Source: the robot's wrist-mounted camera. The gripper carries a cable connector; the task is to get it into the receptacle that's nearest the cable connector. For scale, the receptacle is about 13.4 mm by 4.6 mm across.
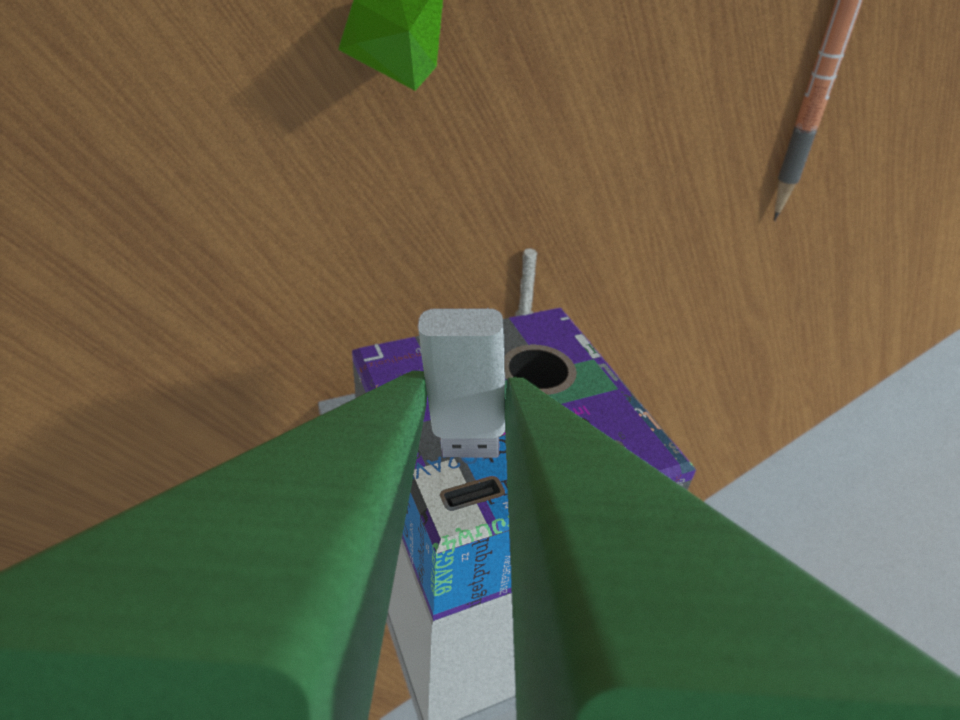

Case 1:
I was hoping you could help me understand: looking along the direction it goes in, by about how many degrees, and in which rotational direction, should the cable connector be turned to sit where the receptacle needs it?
25° counterclockwise

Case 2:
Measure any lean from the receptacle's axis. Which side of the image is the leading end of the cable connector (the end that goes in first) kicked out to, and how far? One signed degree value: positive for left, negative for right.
-6°

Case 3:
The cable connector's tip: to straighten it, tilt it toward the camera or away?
Toward, by 6°.

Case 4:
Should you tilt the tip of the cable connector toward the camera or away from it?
toward

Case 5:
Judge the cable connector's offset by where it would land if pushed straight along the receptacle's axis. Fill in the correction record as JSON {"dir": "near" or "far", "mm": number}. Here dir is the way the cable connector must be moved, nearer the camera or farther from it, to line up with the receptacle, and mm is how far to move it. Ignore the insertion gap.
{"dir": "near", "mm": 3}

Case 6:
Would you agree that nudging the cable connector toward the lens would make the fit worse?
No

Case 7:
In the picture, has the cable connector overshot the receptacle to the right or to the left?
It has overshot to the left.

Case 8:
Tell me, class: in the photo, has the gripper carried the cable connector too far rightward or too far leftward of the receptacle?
It has carried it too far leftward.
